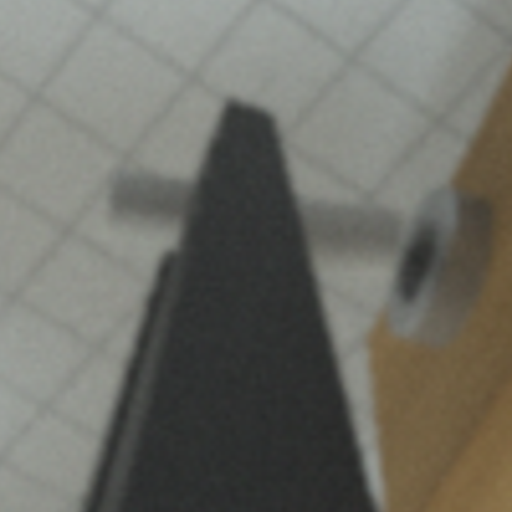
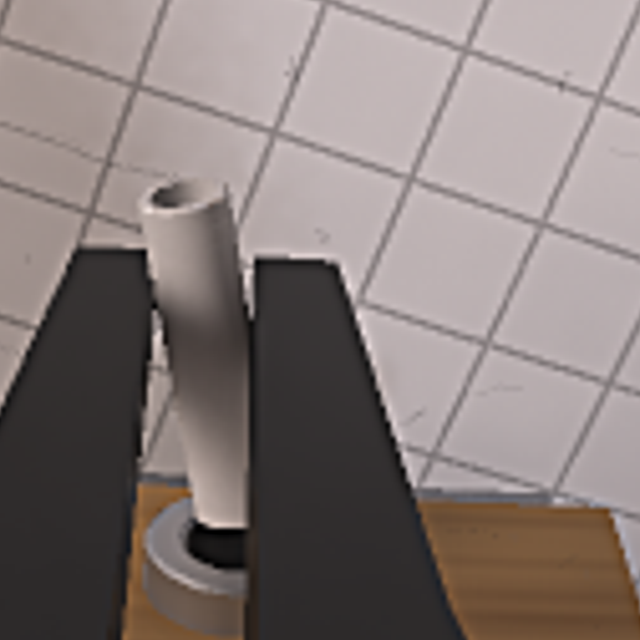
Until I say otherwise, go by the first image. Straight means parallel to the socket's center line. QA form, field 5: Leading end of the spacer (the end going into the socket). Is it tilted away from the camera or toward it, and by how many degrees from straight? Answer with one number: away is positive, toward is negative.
-8°
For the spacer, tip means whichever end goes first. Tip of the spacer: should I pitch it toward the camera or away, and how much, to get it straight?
Away, 8°
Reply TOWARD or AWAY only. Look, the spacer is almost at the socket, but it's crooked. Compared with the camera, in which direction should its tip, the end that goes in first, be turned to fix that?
AWAY
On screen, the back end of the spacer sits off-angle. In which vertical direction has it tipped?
Down
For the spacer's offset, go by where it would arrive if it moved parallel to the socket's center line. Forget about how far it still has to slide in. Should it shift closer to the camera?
Yes
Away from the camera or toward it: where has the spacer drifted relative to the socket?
Away from it
